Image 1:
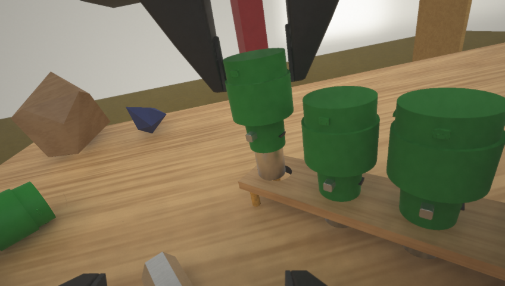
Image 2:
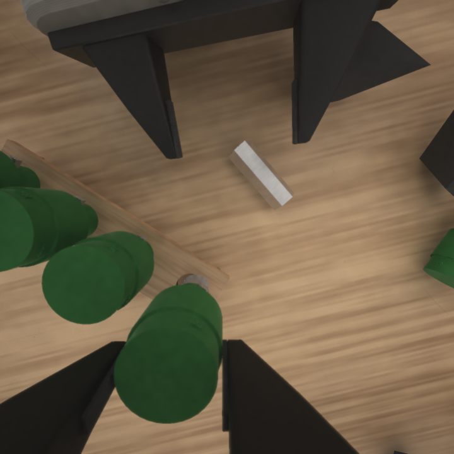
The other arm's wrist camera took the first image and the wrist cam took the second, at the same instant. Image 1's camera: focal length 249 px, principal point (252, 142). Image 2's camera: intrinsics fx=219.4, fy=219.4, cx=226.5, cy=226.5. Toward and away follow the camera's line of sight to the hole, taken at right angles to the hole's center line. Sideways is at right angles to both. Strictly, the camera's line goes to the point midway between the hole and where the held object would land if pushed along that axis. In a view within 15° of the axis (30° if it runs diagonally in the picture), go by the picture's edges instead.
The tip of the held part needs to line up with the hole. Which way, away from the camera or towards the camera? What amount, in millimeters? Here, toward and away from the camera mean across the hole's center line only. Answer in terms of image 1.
towards, 0.3 mm
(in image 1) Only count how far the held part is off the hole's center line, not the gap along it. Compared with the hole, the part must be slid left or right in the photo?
Right
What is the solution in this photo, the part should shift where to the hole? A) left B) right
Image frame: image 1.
B
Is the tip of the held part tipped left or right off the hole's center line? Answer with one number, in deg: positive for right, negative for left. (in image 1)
0
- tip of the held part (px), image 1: (272, 172)
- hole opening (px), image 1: (277, 172)
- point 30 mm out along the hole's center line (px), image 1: (270, 123)
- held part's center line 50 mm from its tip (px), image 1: (258, 86)
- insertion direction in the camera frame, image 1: [0.16, 0.88, 0.44]
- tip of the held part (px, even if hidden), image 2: (195, 287)
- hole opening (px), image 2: (190, 287)
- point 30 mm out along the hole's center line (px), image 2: (179, 313)
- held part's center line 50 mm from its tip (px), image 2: (177, 343)
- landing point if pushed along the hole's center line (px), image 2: (195, 287)
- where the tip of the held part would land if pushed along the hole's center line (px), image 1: (272, 172)
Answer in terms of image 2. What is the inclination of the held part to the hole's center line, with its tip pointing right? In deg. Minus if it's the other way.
0
